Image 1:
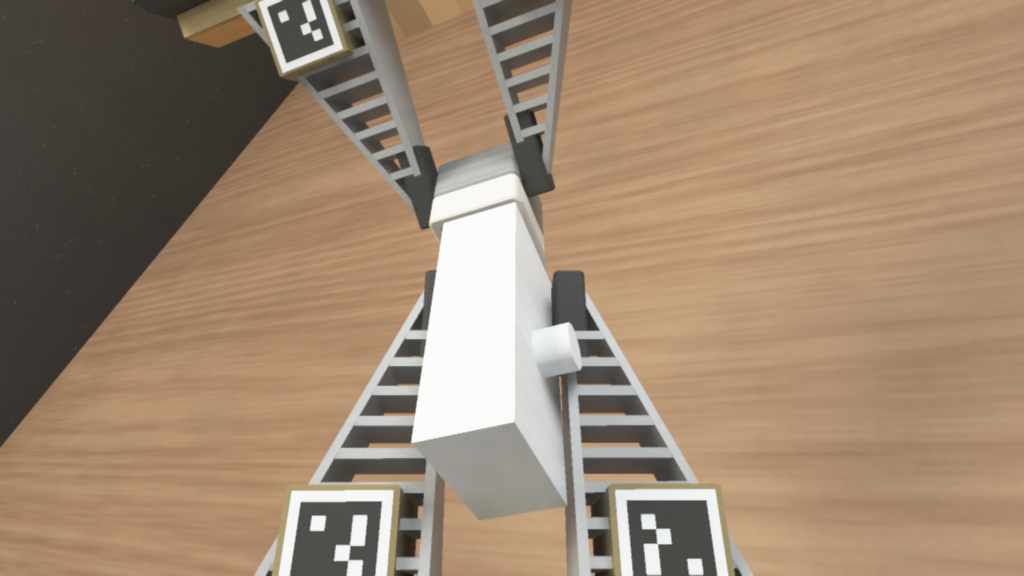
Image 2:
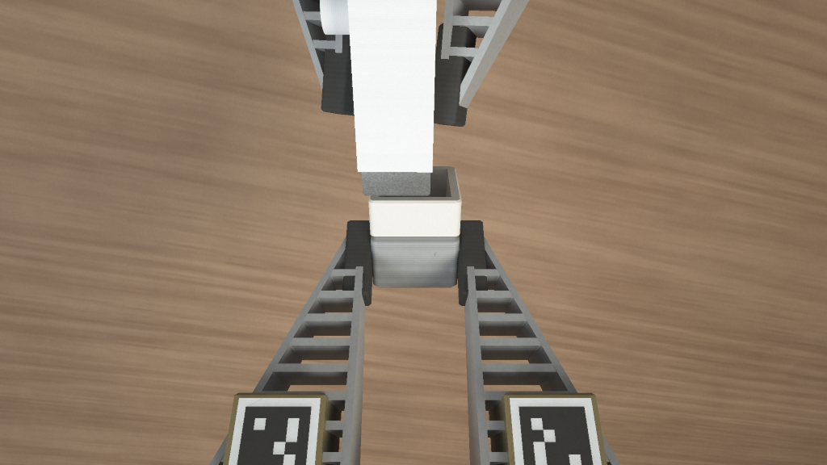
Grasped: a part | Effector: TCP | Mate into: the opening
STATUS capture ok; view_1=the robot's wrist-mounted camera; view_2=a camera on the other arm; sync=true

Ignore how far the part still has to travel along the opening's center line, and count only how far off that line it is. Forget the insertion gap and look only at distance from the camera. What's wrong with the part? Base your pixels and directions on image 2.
Too close to the camera.
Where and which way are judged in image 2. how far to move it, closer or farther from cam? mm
farther, 2 mm
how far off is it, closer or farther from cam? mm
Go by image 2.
closer, 2 mm
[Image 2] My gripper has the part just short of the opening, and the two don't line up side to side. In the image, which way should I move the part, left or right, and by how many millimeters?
Right, 4 mm
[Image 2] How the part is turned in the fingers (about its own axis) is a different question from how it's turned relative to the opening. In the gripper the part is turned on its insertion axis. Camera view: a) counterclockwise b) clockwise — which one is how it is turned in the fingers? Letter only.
a
